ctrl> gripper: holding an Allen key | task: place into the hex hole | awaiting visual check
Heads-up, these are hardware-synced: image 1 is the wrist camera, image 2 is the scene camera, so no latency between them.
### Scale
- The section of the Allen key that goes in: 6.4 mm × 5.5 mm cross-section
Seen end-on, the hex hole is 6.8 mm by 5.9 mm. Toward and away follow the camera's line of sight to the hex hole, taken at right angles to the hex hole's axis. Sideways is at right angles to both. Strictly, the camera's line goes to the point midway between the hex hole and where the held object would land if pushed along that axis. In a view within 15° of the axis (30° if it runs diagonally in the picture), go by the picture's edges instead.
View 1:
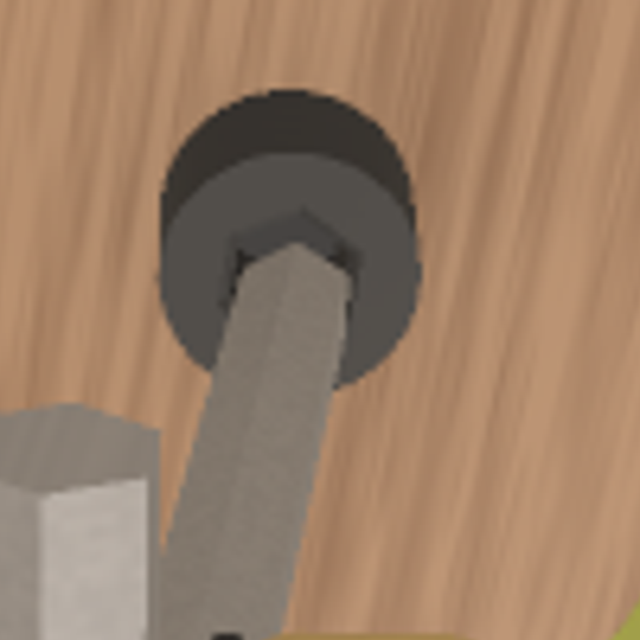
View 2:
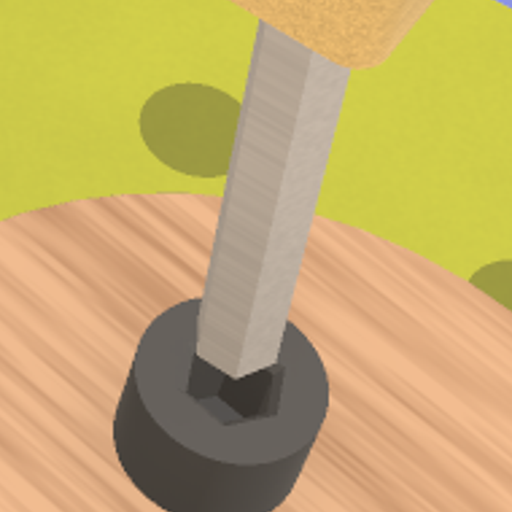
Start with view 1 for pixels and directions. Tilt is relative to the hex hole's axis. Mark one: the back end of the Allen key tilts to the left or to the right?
left
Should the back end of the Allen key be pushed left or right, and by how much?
Right, 6°
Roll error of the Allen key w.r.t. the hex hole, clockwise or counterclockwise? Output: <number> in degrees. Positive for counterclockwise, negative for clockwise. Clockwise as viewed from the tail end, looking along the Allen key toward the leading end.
8
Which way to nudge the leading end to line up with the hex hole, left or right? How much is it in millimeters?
Left, 0.2 mm
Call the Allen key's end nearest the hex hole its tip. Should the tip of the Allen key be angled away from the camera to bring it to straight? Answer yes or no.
no
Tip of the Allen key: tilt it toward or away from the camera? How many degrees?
Toward, 3°
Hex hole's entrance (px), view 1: (289, 278)
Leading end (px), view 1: (295, 297)
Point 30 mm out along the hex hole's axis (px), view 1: (301, 554)
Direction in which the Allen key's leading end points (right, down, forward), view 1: [0.12, -0.57, 0.81]
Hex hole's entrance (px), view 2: (232, 378)
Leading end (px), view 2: (236, 342)
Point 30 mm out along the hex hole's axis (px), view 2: (331, 125)
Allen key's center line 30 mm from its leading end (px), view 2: (290, 104)
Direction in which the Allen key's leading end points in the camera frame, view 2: [0.02, 0.60, 0.80]
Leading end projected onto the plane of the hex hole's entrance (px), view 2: (224, 371)
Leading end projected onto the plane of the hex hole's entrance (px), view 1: (294, 266)
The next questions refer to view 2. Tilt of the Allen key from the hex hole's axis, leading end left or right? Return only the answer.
Right
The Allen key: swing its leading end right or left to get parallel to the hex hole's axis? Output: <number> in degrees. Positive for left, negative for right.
4
